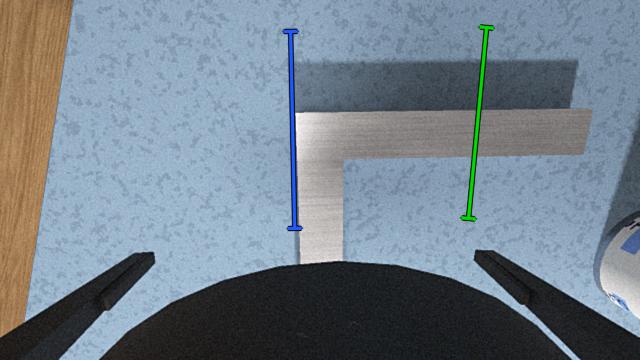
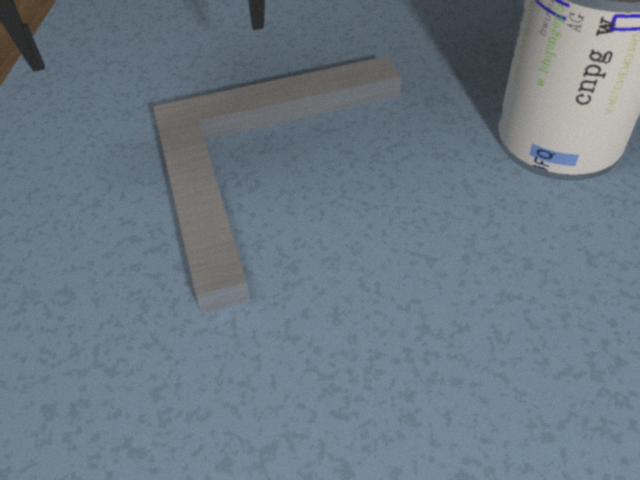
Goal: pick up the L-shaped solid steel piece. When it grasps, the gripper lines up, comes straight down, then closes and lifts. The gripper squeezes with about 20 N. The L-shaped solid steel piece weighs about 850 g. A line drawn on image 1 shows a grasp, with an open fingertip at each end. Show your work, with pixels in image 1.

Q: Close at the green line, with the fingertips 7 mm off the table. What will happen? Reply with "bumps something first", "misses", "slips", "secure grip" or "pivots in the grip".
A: Open fingertips: (486, 27) and (468, 218)
Way in: clear.
The fingers overlap it by 9 mm from their tips.
Width at the pads: 24 mm
Once gripped, the pads press on it head-on.
Weight: about 850 g
Center of mass: (382, 194), 64 mm horizontally from the middle of where it's gripped
That's more twist than the pads can resist.
Answer: pivots in the grip
